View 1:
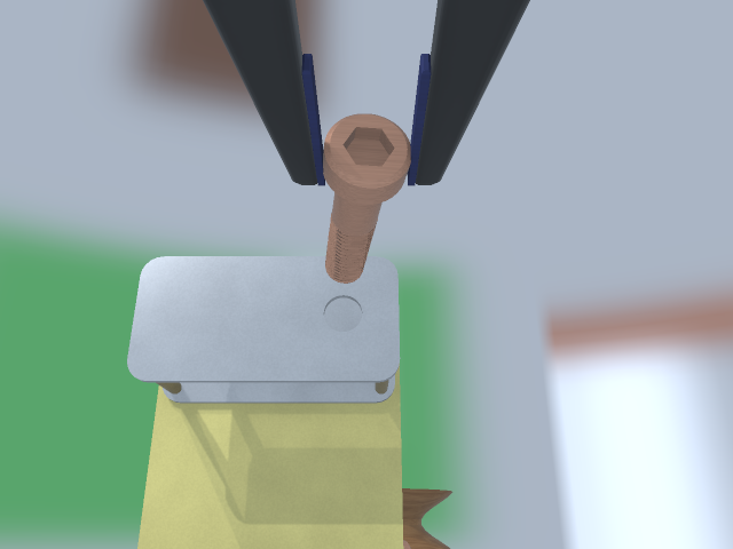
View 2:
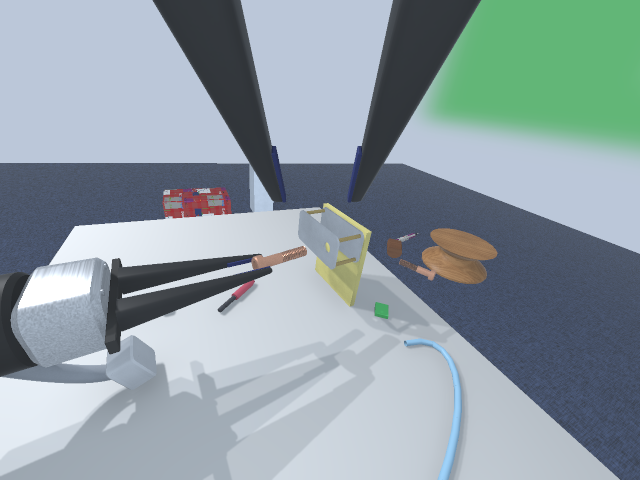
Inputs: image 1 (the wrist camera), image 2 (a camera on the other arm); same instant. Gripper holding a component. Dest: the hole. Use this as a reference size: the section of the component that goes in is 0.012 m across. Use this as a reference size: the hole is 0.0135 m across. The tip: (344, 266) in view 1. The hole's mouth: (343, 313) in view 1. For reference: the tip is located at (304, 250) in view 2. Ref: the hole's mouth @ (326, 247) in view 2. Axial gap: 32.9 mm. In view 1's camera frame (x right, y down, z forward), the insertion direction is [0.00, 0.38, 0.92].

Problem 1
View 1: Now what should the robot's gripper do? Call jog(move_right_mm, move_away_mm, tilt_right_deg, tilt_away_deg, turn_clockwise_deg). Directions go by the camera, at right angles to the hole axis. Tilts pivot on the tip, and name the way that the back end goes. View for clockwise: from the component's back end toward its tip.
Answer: jog(-1.9, -3.7, -7, 0, 0)
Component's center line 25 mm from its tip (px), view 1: (352, 228)
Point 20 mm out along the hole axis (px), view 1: (340, 293)
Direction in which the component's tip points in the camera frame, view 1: [-0.12, 0.39, 0.91]
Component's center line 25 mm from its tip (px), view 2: (286, 256)
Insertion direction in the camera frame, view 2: [0.85, -0.18, 0.50]
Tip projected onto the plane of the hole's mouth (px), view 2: (327, 245)
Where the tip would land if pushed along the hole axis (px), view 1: (347, 302)
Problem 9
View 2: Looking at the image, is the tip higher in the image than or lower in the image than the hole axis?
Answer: Higher
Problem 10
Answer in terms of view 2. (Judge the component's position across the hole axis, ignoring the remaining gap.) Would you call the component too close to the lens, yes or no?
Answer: Yes
